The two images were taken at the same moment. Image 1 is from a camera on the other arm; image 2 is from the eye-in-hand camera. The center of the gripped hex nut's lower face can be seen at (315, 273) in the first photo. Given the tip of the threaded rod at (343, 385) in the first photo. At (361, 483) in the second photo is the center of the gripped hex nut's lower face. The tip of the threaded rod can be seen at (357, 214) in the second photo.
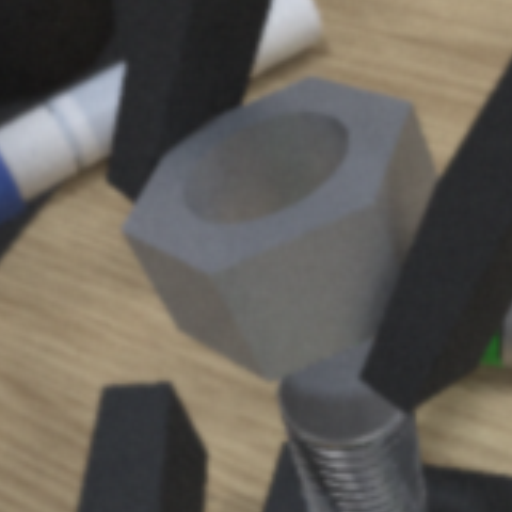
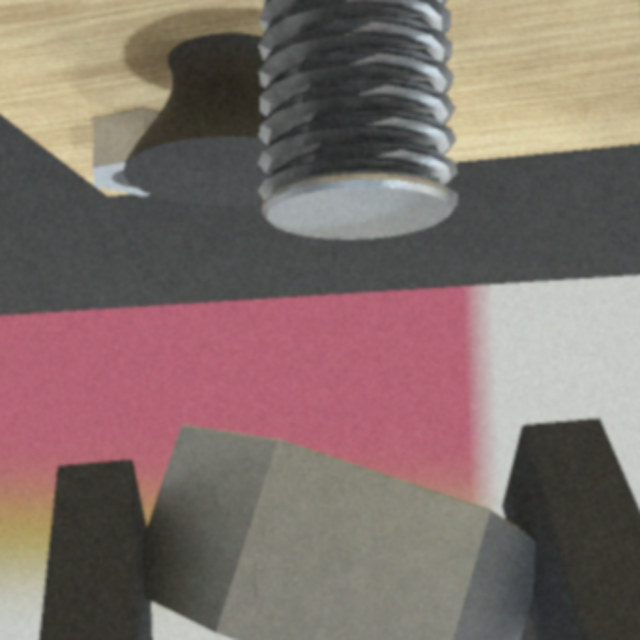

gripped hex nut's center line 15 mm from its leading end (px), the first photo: (271, 178)
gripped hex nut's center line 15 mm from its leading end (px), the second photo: (315, 632)
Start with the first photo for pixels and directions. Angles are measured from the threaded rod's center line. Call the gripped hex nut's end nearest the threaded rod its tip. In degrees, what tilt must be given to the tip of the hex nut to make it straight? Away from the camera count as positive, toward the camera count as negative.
+14.0°
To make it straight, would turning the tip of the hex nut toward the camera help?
No
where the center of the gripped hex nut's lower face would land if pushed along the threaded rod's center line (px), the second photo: (356, 217)
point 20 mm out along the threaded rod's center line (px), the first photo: (327, 301)
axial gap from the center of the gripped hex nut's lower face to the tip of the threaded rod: 27 mm
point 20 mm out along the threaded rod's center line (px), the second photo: (360, 411)
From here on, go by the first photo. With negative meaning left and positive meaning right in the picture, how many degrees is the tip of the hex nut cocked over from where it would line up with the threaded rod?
11.3°
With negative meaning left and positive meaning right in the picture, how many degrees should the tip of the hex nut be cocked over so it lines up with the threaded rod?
-11.3°
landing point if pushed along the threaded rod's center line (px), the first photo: (338, 390)
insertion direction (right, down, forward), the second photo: [0.02, -0.98, 0.19]
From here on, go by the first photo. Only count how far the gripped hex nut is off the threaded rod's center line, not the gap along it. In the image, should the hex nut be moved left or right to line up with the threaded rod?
Right
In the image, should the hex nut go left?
No
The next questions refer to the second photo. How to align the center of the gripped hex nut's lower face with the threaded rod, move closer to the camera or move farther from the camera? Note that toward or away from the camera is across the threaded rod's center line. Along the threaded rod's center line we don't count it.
closer
